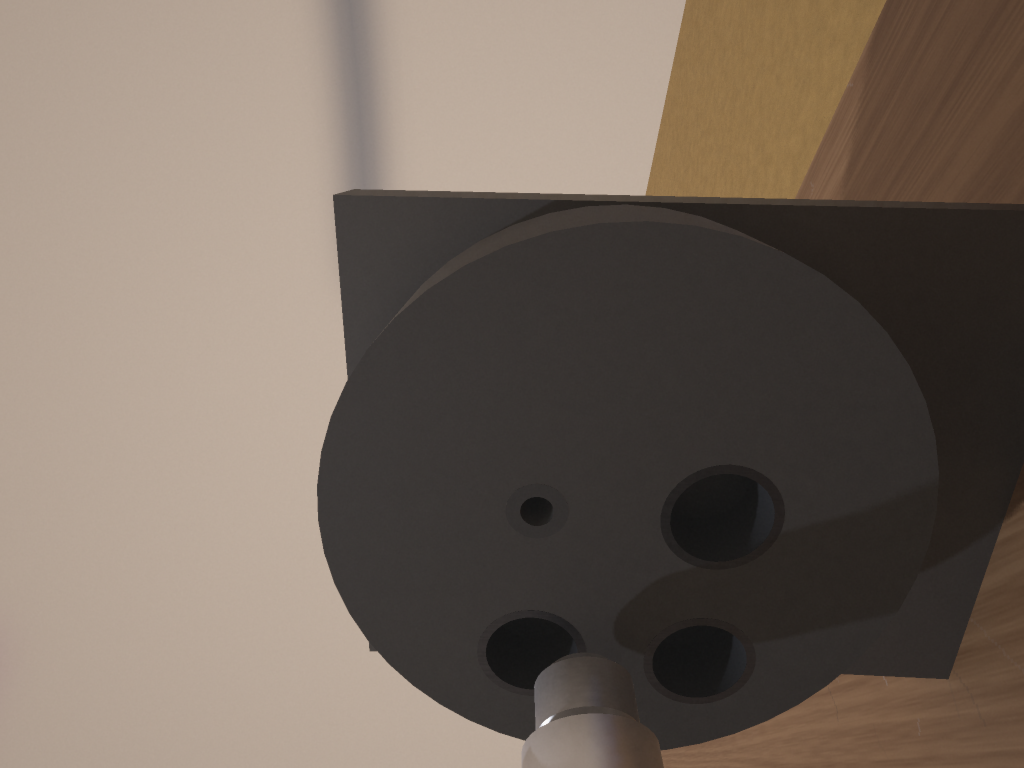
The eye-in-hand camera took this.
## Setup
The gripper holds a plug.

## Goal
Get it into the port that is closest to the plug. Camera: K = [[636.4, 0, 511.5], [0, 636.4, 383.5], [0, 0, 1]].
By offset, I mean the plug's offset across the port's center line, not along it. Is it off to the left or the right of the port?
right
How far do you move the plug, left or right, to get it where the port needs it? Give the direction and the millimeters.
9.3 mm left
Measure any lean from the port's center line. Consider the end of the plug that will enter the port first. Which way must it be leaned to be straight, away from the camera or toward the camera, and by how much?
Away from the camera, 11°
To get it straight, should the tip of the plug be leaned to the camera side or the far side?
Lean it 11° to the far side.
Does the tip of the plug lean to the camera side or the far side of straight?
It leans to the camera side, by 11°.
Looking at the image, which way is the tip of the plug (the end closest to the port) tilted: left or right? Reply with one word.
left
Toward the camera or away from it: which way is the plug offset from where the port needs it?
Toward
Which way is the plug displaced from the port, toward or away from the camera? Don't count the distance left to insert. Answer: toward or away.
toward
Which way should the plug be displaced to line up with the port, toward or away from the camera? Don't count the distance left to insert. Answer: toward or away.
away
